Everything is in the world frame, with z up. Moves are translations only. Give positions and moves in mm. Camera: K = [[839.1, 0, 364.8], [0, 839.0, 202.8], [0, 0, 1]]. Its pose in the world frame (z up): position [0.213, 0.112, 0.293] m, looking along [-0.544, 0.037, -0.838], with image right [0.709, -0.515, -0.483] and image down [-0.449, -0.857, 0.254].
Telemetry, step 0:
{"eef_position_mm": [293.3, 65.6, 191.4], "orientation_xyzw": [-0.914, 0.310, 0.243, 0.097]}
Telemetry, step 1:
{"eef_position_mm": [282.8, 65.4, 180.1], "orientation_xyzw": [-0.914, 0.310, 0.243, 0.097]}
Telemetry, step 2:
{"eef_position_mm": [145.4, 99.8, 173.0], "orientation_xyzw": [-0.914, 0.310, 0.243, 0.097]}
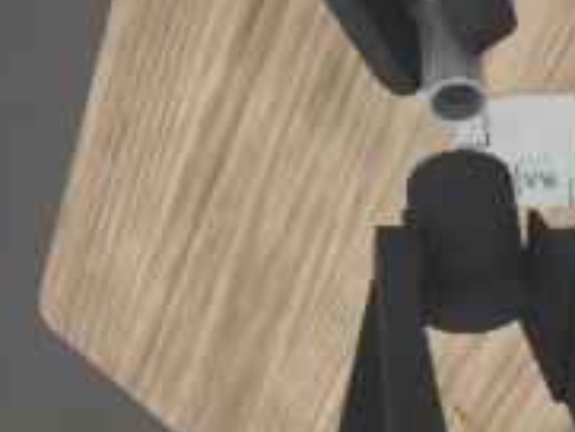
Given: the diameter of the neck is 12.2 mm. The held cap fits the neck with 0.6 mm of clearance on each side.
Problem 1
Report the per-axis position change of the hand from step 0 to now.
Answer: [-147.9, 34.2, -18.4]
